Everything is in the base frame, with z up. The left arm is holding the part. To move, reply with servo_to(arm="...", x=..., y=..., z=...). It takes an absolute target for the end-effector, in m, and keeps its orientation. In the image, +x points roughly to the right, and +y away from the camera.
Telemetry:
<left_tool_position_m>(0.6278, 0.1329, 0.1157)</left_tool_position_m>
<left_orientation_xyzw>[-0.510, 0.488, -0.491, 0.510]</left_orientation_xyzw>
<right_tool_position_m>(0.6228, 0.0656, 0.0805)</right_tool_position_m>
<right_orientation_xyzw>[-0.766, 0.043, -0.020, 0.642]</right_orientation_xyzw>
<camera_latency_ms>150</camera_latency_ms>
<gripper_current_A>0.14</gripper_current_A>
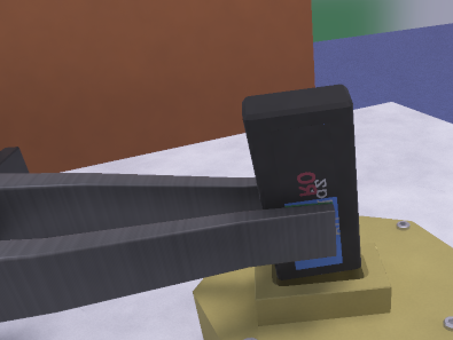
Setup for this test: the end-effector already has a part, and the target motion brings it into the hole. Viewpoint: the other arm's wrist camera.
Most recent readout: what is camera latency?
150 ms
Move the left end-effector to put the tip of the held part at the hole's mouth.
servo_to(arm="left", x=0.6282, y=0.1329, z=0.1137)
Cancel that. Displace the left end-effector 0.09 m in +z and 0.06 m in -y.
servo_to(arm="left", x=0.6278, y=0.0729, z=0.2057)
